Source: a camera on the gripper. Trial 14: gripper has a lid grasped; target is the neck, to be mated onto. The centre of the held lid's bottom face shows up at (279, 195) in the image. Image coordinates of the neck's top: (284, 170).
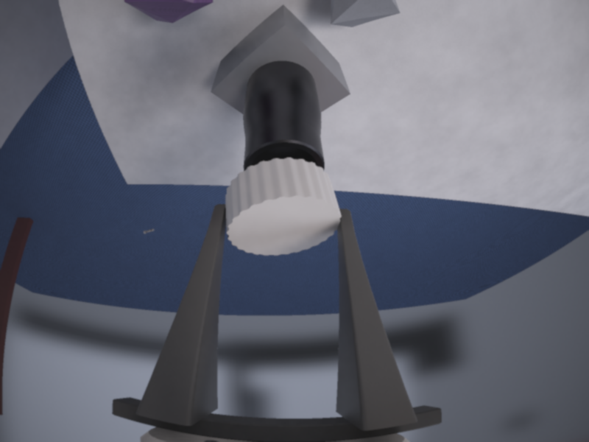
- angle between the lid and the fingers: 10°
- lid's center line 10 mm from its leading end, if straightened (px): (279, 216)
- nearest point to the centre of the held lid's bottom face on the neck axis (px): (285, 200)
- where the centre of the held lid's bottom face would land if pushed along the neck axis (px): (278, 165)
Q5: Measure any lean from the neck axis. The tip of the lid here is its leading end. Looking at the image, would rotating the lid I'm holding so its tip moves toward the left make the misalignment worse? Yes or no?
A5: Yes
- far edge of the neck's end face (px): (284, 192)
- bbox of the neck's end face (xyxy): [245, 142, 323, 192]
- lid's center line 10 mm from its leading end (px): (282, 215)
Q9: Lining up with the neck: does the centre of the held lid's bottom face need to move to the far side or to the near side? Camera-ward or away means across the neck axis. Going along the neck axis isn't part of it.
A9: far side
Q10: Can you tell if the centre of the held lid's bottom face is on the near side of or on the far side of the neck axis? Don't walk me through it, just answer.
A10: near side
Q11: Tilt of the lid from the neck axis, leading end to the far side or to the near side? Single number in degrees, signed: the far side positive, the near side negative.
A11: +1
